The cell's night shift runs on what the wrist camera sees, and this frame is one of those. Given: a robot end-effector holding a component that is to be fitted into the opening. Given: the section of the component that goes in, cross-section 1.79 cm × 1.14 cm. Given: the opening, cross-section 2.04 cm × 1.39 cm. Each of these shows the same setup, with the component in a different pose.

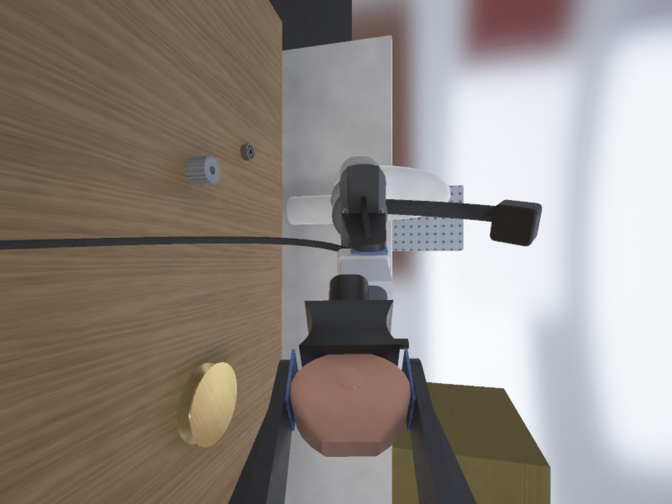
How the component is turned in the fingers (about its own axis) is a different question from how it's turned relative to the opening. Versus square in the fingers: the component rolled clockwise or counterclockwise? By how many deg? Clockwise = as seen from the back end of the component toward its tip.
0°
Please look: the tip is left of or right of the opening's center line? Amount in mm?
7.7 mm left
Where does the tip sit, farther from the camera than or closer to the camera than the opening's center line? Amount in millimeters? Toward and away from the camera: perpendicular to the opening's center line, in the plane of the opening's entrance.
9.6 mm closer
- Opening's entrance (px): (366, 297)
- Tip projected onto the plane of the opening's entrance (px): (348, 281)

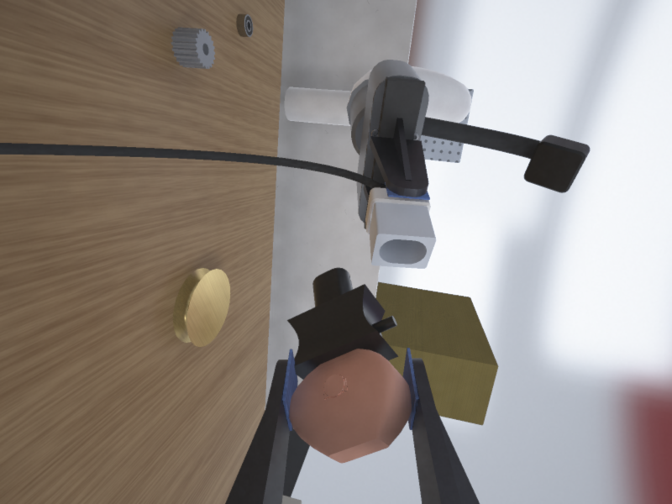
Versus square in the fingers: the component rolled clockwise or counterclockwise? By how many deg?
27° counterclockwise
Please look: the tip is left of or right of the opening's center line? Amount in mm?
32.3 mm left
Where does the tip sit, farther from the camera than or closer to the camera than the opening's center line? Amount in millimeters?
13.1 mm farther
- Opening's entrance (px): (402, 252)
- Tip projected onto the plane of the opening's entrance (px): (331, 276)

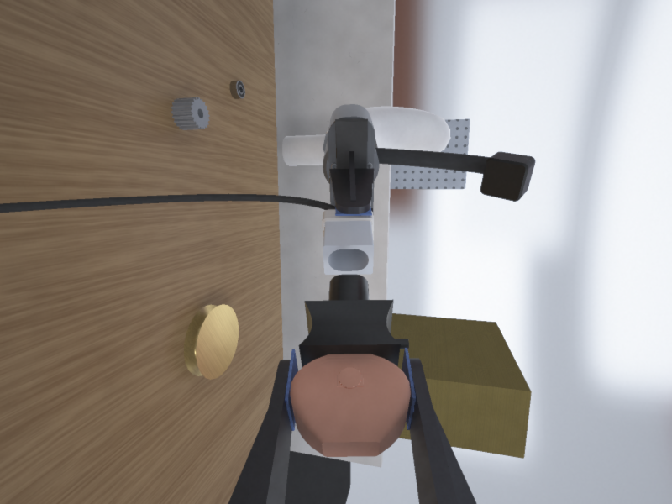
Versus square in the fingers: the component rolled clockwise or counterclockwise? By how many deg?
0°
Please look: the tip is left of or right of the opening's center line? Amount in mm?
0.0 mm
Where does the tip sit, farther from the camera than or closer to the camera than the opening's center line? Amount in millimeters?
0.0 mm
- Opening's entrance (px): (348, 260)
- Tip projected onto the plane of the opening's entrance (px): (348, 260)

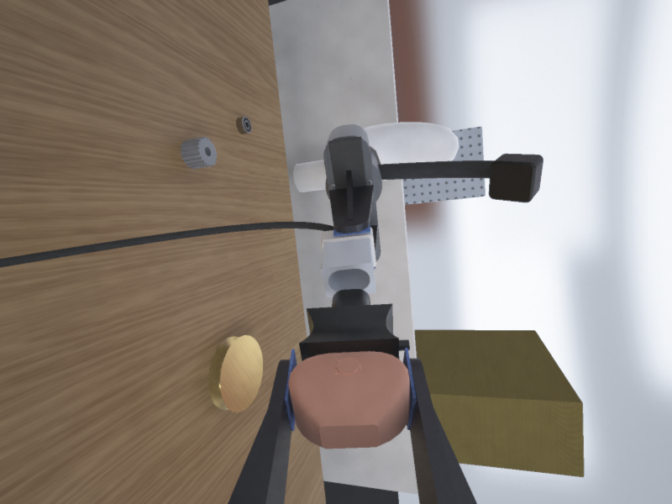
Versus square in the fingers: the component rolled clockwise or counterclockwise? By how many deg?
4° counterclockwise
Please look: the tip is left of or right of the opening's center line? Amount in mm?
0.9 mm right
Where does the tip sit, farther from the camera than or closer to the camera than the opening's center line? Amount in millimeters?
5.5 mm farther
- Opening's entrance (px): (349, 280)
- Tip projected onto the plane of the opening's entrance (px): (351, 289)

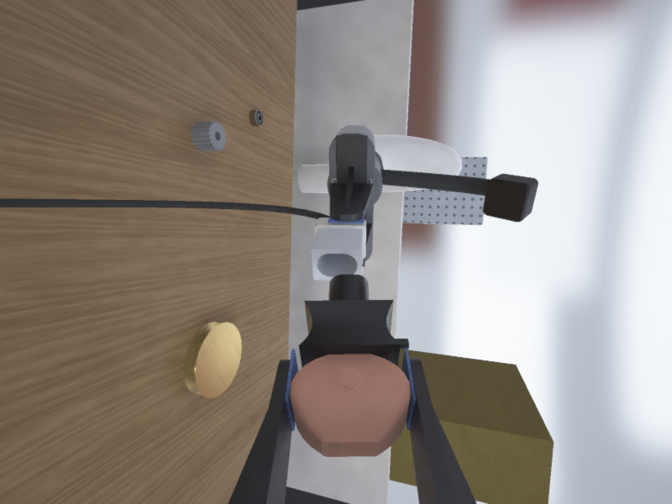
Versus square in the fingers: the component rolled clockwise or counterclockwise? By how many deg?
0°
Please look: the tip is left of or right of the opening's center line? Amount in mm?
6.6 mm right
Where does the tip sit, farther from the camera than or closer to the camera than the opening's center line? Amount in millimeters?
0.7 mm closer
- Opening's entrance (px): (337, 265)
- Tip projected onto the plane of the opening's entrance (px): (350, 265)
